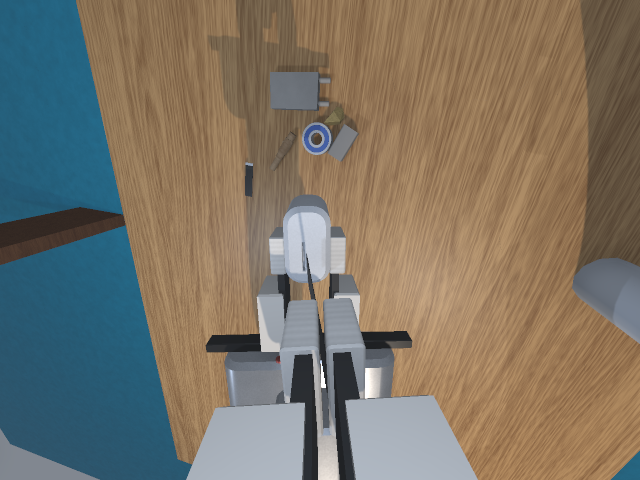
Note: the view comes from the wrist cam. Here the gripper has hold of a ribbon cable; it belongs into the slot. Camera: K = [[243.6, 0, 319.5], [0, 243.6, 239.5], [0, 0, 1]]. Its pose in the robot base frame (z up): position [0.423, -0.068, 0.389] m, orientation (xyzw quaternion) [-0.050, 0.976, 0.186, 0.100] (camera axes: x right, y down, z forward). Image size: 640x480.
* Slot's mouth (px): (303, 256)
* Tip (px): (307, 267)
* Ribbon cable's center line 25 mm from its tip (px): (312, 298)
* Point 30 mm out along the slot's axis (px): (300, 291)
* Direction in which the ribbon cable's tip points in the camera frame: [-0.13, -0.35, 0.93]
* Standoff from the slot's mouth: 3.7 mm
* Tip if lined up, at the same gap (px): (303, 260)
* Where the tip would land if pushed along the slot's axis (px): (307, 263)
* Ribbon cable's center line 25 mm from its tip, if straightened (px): (305, 298)
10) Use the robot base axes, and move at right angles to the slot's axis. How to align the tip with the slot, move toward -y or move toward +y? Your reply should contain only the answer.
-y
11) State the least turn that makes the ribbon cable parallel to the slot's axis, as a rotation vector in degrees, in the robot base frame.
[0, 6, 0]
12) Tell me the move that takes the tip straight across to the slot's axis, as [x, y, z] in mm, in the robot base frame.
[1.8, -3.3, 0.3]
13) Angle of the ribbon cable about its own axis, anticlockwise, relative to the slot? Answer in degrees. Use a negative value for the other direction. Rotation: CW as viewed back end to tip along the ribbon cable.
2
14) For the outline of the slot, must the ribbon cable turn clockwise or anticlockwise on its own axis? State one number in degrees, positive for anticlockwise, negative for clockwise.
-2
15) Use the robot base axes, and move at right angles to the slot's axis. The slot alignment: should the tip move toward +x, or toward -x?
+x
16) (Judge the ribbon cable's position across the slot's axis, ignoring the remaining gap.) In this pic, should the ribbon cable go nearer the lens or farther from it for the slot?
Nearer
